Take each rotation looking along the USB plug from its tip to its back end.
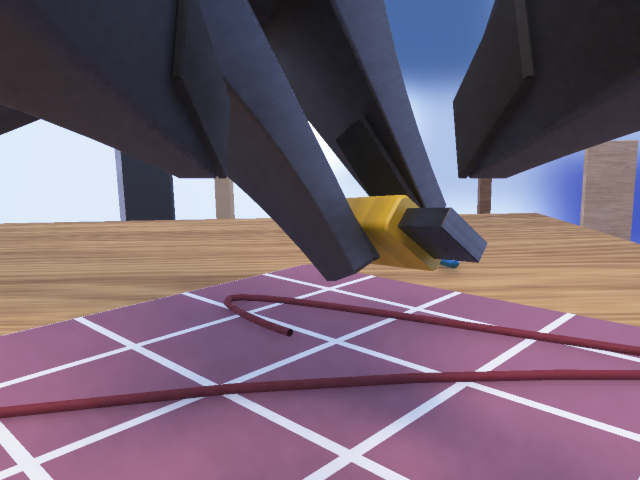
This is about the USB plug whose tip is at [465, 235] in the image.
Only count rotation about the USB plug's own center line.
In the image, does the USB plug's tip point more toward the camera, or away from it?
Toward

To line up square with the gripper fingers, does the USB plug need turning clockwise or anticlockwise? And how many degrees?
Clockwise, 27.4 degrees
